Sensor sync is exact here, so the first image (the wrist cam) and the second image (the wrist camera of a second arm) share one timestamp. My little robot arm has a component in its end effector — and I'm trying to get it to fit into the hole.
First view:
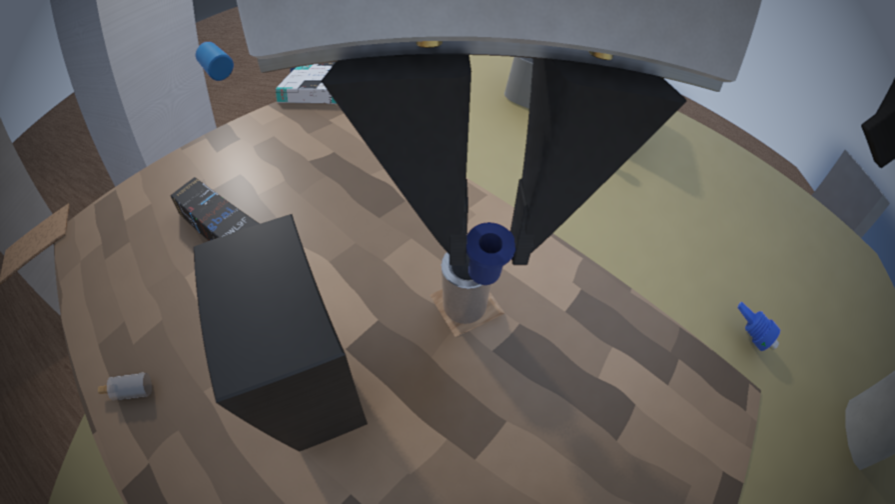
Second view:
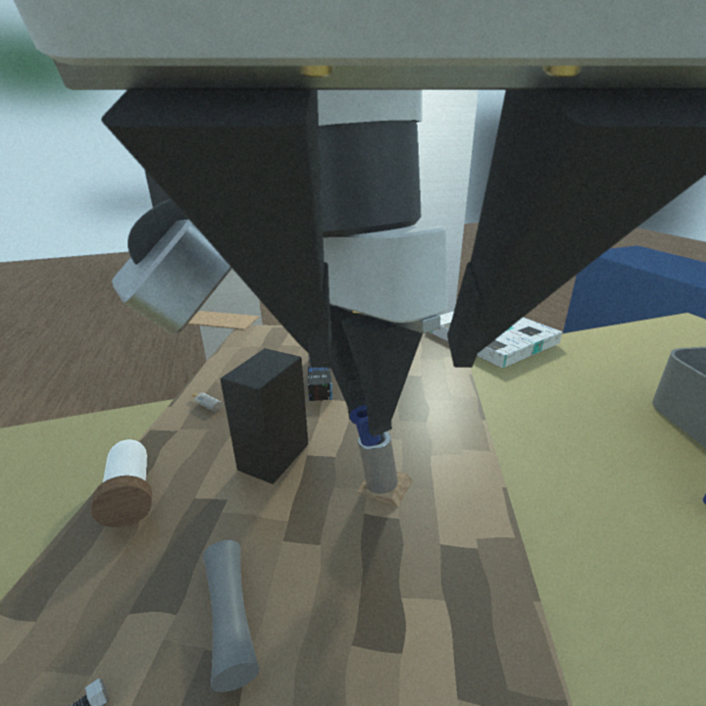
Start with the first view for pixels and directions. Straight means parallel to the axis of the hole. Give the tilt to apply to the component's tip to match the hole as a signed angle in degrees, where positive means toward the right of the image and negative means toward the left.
+2°
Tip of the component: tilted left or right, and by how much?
Left by 2°
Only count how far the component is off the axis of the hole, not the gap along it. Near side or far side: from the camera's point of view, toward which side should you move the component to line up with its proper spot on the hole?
Far side
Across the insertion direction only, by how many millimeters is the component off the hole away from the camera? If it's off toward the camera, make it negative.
-5.1 mm
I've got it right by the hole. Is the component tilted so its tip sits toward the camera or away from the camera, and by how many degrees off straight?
Tip away from the camera, 5°
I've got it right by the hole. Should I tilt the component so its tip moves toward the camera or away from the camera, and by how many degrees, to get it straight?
Tip toward the camera, 5°
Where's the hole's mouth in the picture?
[467, 264]
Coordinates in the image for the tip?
[484, 270]
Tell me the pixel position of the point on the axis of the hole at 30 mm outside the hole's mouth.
[471, 214]
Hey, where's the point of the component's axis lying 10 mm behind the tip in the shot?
[487, 257]
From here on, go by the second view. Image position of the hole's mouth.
[374, 438]
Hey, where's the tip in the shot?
[370, 439]
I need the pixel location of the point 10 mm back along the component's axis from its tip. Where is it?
[367, 426]
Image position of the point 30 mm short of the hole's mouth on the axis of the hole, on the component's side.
[366, 397]
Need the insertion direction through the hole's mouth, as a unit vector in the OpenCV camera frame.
[0.18, 0.91, 0.38]
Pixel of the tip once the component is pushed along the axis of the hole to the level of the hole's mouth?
[371, 446]
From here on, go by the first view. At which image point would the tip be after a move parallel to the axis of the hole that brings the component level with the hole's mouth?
[483, 277]
